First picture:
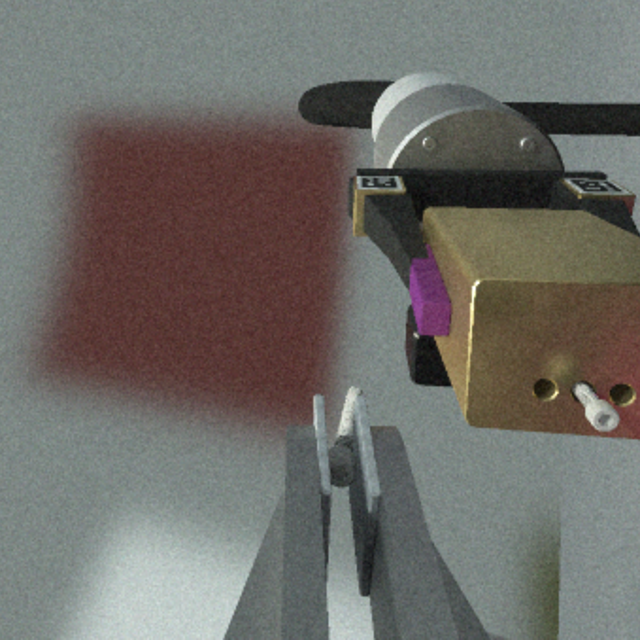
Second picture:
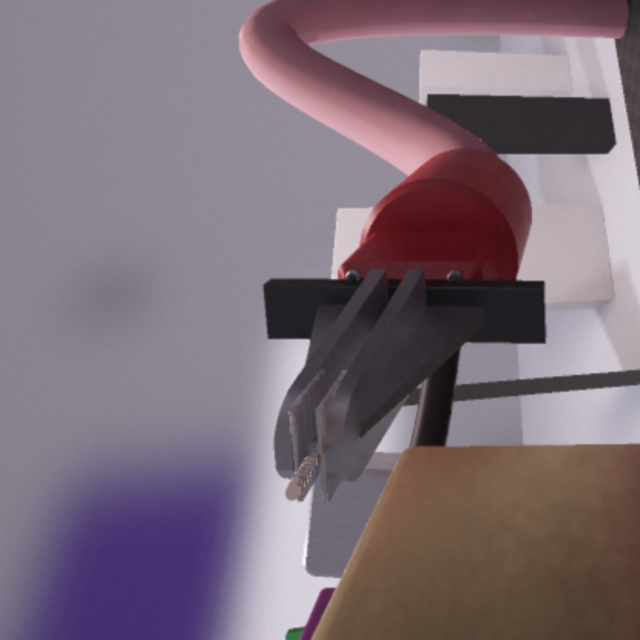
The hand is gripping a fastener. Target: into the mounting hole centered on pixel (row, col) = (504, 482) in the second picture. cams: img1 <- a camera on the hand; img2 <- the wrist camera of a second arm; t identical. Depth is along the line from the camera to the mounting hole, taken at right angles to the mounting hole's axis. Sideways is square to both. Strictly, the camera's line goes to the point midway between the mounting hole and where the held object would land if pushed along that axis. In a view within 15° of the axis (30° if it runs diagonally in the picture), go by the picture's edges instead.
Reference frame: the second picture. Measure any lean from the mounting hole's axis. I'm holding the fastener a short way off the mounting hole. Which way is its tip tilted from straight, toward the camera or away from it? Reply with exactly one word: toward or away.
toward
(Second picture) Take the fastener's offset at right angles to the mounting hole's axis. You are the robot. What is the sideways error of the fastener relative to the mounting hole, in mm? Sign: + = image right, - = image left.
-31.3 mm
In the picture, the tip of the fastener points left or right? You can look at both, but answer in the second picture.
right
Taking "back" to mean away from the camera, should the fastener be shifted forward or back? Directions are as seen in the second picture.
forward
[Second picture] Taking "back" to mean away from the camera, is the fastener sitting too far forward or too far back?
too far back
